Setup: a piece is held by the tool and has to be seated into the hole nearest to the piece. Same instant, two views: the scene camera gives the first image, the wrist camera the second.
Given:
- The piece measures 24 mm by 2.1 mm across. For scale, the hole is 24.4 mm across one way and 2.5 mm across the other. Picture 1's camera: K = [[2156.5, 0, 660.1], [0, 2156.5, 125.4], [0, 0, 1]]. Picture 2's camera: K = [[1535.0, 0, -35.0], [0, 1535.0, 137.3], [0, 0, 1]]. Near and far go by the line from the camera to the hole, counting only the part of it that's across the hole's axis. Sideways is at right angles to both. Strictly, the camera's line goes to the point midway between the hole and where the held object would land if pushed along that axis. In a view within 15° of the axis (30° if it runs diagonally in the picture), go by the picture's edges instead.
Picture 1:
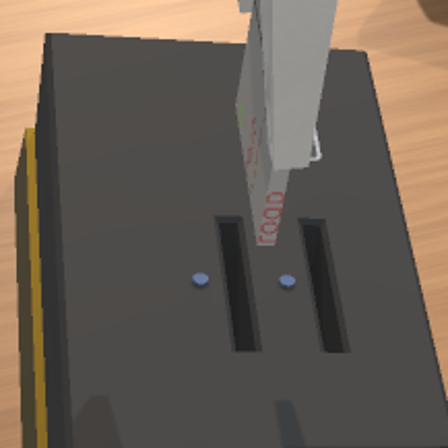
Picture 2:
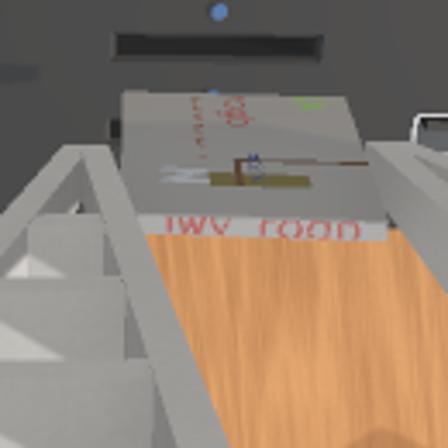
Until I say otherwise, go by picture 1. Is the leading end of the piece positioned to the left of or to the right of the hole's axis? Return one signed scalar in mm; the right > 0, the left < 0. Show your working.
Leading end at (254, 174), hole at (237, 281)
Gap along the axis ≈ 19.1 mm
Pushed straight in, it lands at (233, 287)
Its miss has a component of 2.7 px to the left
Scale that way ≈ 7.86 px/mm
Offset = 2.7 / 7.86 = 0.3 mm
Final answer: -0.3
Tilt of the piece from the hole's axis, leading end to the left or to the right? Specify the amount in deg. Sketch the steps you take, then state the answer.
Leading end at (254, 174)
10 mm back along its center line: (264, 117)
If it were straight, that would be at (265, 111)
The difference has a component of 0.1 px to the right
At about 8.39 px/mm, that's 0.1 / 8.39 = 0.0 mm
Its back end leans asin(0.0 / 10) = 0° that way
Final answer: 0 degrees
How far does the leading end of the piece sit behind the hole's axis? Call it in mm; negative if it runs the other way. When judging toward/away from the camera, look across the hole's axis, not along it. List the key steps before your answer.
Picture 1: leading end at (254, 174), hole at (237, 281)
Picture 2: leading end at (232, 102), hole at (216, 47)
Let g be the gap along the axis, d the offset away from picture 1's camera, and s the offset to the right in picture 1
s ≈ -0.3 mm
In picture 1 it looks 13.3 mm out along the axis: 0.74 g + 0.67 d = 13.3
In picture 2 it looks -0.7 mm across the axis (right is positive): 0.78 d - 0.62 s = -0.7
Solving: g = 19.0 mm, d = -1.1 mm
Final answer: -1.1
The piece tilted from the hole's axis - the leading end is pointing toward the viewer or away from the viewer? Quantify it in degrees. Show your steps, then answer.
Leading end at (254, 174)
10 mm back along its center line: (264, 117)
If it were straight, that would be at (265, 111)
The difference has a component of 5.4 px toward the viewer
At about 5.05 px/mm, that's 5.4 / 5.05 = 1.1 mm
Its back end leans asin(1.1 / 10) = 6° that way, so its leading end points away from the viewer
Final answer: Away, 6 degrees
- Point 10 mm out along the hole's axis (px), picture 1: (248, 223)
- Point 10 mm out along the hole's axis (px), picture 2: (229, 77)
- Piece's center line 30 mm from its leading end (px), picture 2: (251, 218)
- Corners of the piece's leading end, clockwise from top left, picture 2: (123, 90), (344, 96), (343, 114), (122, 108)
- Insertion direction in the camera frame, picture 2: [0.00, -0.40, 0.92]
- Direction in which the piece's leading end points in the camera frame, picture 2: [0.10, -0.38, 0.92]
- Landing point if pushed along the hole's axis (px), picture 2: (207, 43)
